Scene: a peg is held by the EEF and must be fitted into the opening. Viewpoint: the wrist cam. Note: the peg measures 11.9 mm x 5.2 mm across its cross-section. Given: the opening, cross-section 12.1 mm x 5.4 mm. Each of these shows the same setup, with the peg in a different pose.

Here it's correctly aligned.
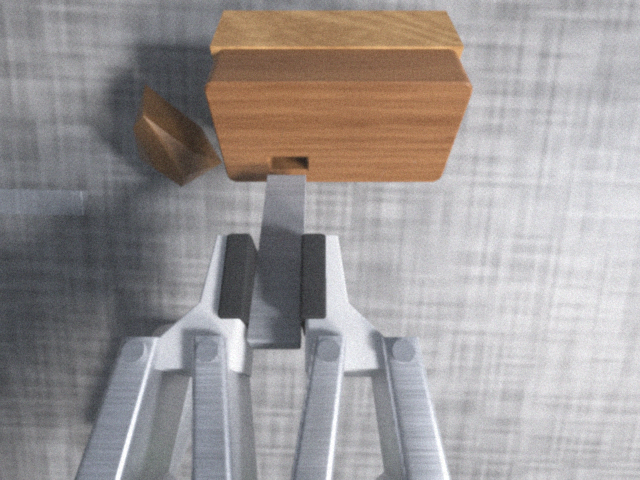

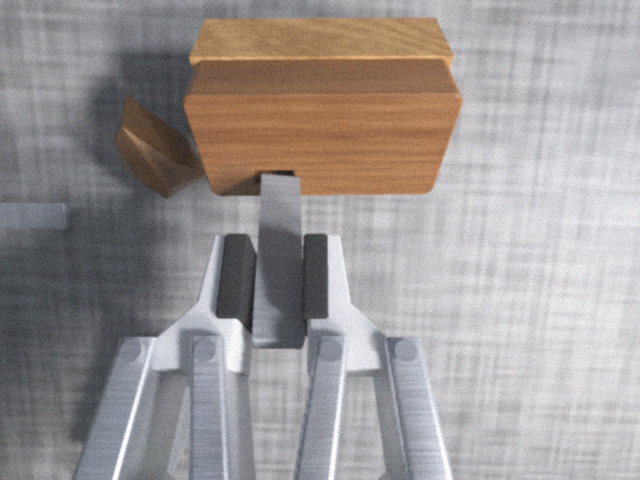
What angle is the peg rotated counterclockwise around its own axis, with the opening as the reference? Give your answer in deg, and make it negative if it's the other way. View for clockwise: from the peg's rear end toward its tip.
-10

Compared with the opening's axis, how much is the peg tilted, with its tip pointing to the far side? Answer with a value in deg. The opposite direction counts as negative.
+1

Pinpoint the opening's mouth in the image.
[273, 178]

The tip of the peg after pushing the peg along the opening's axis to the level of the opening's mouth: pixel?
[280, 179]

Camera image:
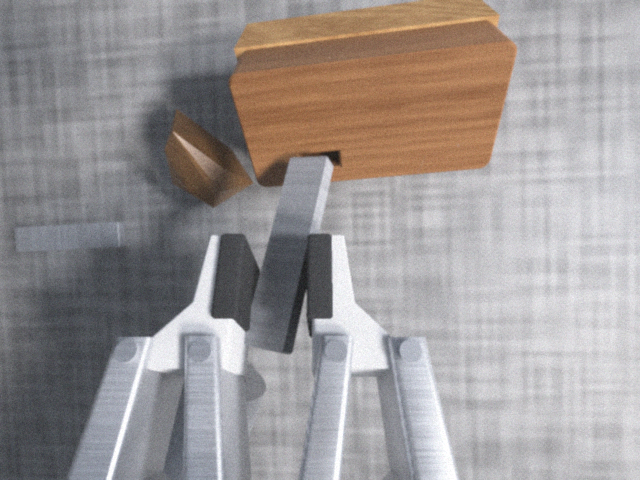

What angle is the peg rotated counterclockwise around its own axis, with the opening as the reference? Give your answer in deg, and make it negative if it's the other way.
+13

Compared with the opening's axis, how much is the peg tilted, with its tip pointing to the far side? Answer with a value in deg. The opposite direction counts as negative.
-28

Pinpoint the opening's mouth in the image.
[319, 161]

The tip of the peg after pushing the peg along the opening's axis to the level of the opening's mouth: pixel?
[312, 151]

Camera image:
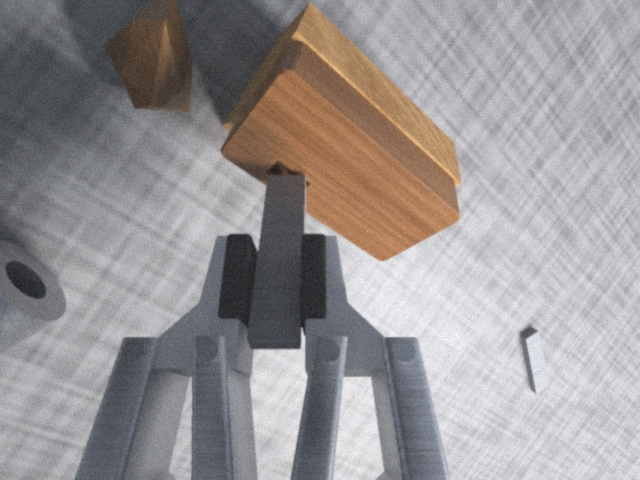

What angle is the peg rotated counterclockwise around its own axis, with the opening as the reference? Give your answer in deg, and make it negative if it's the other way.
+39

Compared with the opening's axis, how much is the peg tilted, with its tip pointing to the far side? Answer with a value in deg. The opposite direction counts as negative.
-2

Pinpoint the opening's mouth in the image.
[287, 177]

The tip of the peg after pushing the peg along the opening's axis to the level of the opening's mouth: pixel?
[287, 177]

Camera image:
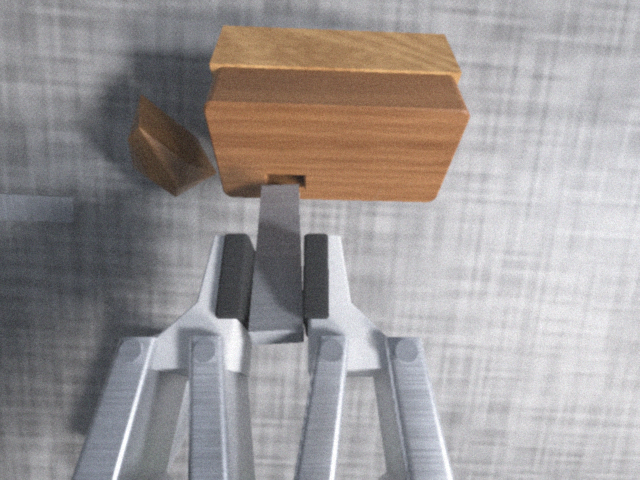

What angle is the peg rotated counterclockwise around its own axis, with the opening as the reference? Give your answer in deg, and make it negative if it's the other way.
+2

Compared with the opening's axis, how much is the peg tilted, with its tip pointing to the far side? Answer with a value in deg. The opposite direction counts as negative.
+9

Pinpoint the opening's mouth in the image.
[285, 182]

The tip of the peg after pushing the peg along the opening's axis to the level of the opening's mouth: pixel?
[281, 183]

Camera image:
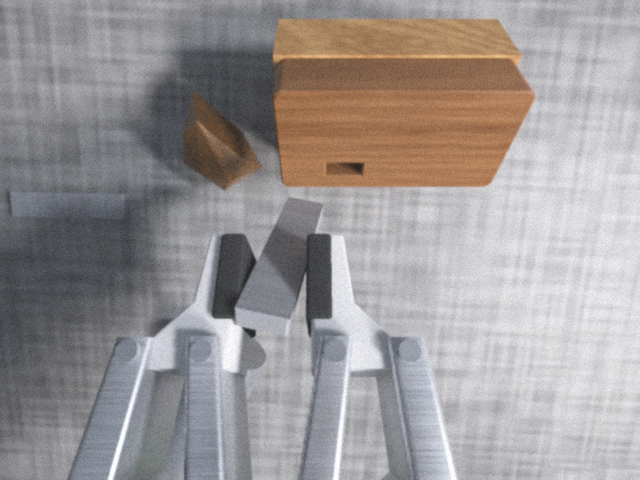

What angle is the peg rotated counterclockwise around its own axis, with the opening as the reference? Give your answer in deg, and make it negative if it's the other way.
-7

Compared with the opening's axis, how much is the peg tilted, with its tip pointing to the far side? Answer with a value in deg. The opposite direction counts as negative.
+20

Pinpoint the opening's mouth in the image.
[343, 170]

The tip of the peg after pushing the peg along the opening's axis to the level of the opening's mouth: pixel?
[306, 185]

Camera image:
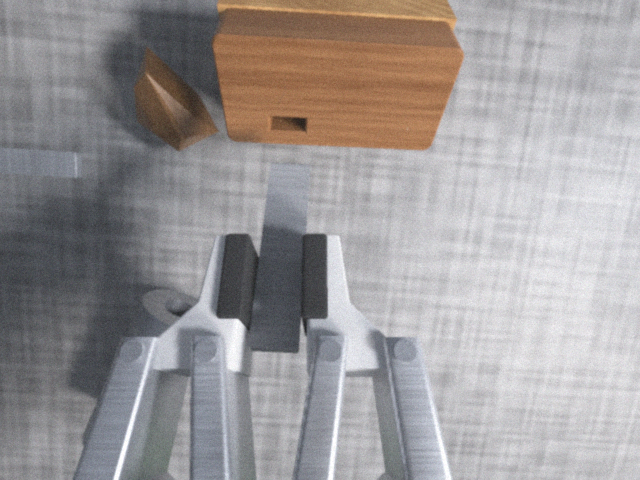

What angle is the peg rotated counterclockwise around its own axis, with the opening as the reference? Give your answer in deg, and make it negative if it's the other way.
0

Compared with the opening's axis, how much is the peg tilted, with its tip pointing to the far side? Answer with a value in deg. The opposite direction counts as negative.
-11

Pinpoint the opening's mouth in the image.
[287, 125]

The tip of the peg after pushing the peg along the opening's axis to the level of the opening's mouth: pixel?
[294, 123]

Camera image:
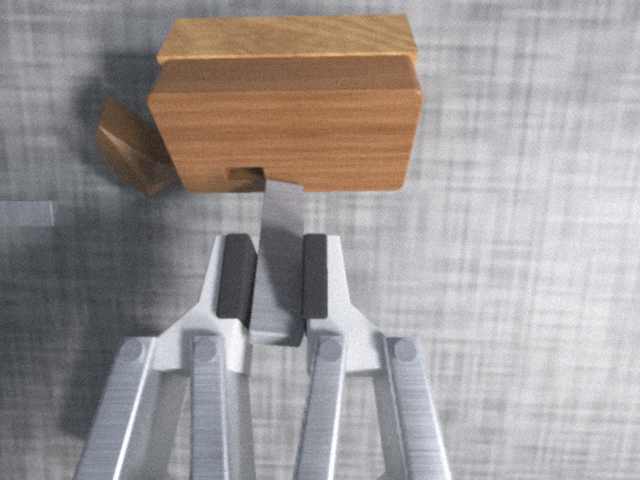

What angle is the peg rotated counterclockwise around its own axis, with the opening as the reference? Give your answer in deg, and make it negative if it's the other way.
-14

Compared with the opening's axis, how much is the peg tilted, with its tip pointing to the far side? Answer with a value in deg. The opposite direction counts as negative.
+7

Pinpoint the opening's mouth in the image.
[244, 175]

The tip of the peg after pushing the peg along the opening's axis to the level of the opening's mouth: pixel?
[284, 182]
